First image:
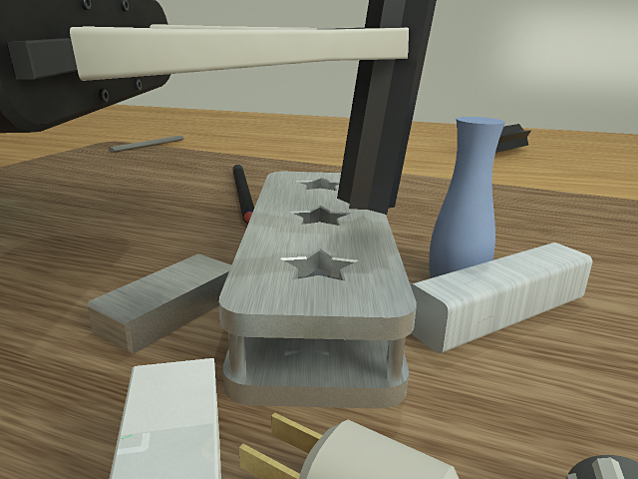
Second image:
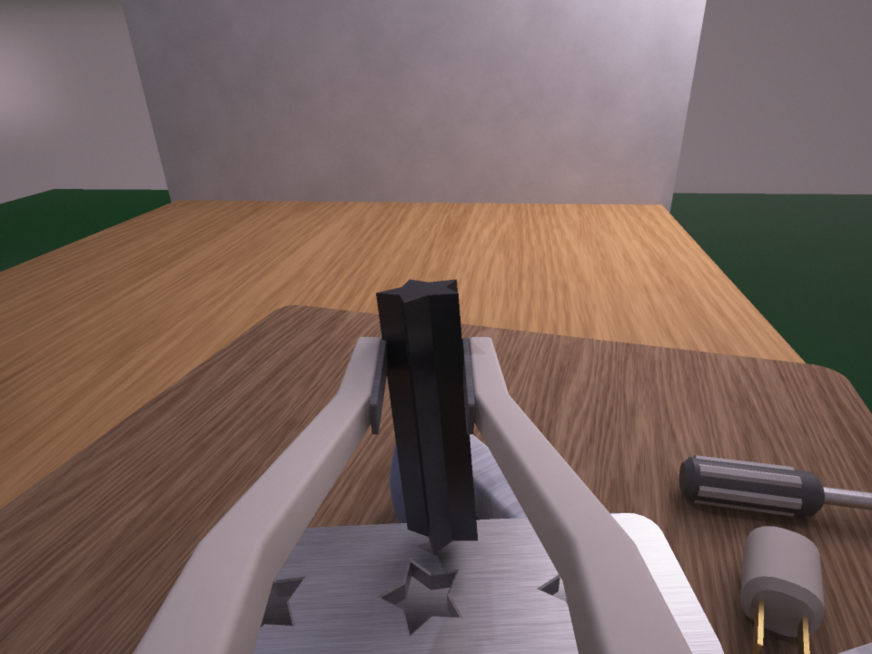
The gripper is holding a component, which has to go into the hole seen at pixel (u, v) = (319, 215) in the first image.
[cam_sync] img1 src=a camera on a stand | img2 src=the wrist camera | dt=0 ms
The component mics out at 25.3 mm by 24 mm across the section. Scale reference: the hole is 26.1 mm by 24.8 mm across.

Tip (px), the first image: (366, 205)
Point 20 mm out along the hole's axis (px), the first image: (321, 171)
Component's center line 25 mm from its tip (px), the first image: (377, 146)
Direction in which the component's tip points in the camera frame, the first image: [-0.15, 0.93, 0.32]
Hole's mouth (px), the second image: (423, 594)
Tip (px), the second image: (445, 526)
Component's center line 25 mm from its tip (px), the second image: (439, 465)
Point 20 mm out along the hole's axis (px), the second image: (420, 550)
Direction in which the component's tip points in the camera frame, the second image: [0.09, 0.94, 0.34]
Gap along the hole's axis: 8.2 mm
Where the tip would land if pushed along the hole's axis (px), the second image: (446, 543)
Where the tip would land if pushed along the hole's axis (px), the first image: (365, 223)
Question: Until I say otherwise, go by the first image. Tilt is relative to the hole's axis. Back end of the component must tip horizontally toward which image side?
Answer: Left
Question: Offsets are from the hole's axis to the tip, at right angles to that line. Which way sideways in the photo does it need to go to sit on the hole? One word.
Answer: left
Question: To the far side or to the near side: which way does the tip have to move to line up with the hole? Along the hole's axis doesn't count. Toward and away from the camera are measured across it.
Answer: Far side
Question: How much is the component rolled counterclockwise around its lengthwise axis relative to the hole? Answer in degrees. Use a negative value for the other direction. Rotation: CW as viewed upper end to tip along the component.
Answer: -2
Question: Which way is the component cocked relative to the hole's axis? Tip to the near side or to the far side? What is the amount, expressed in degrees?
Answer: Near side, 4°
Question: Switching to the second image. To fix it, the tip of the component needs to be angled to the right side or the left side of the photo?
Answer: It needs to be angled to the left side.
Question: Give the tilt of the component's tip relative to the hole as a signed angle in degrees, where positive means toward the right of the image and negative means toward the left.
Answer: +3°
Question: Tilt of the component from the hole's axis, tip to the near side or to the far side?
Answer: Near side
